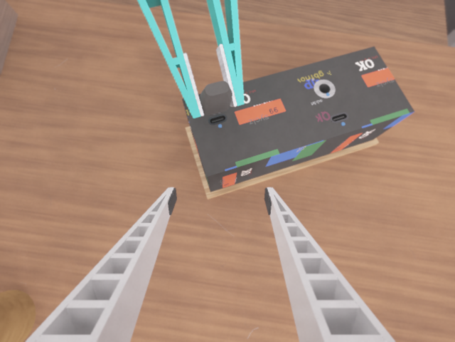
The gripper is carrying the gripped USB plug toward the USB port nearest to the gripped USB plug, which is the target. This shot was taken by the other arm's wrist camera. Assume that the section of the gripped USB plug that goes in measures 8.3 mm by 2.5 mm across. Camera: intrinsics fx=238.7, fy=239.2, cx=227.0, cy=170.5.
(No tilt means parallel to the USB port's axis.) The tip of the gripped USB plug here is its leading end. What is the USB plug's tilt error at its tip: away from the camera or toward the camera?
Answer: The tip is off by 6° away from the camera.
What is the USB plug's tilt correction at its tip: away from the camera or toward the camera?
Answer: The tip needs 6° toward the camera.
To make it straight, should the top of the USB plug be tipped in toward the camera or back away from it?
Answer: It should be tipped 6 degrees back away from the camera.
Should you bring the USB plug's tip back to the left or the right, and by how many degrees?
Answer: The right, 4°
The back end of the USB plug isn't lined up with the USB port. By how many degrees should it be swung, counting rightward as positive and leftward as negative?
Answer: -4°
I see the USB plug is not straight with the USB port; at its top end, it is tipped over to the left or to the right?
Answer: It is tipped to the right.
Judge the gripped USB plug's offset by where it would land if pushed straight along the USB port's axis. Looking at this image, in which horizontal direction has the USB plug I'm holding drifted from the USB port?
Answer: To the left.
